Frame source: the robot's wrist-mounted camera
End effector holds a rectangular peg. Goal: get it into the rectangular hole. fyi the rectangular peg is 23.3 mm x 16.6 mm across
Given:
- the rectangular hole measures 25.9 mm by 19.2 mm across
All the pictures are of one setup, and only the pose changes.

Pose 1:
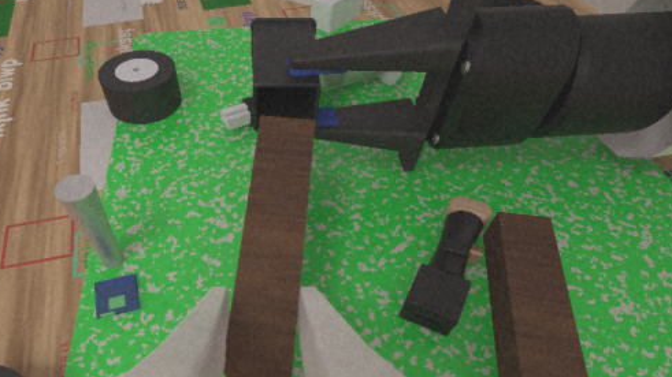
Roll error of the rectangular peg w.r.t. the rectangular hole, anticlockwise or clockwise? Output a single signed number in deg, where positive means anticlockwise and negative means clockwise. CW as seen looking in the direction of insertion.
0
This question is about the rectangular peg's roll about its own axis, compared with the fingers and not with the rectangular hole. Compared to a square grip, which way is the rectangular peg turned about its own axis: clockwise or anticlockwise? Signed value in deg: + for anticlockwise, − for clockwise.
1
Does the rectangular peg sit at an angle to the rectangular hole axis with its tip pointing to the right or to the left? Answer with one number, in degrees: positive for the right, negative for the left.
7
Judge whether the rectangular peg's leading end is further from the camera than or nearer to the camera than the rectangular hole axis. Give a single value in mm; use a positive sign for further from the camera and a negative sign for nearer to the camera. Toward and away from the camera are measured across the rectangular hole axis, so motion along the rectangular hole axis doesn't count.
3
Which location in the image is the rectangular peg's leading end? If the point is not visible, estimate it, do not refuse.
(287, 131)

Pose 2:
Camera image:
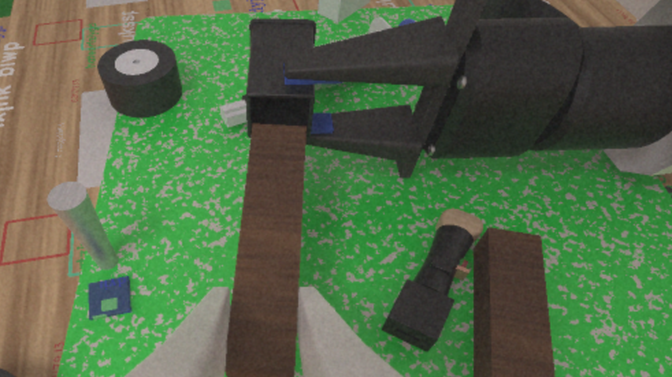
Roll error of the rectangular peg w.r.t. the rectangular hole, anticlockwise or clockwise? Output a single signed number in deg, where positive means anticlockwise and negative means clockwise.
0
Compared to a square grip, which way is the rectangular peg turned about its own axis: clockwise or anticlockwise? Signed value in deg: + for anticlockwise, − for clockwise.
0
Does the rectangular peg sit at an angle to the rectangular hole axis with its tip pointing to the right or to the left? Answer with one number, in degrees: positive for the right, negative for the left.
2
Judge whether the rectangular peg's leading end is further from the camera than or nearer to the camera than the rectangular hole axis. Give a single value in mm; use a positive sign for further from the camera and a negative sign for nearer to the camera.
5
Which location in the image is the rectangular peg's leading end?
(279, 138)
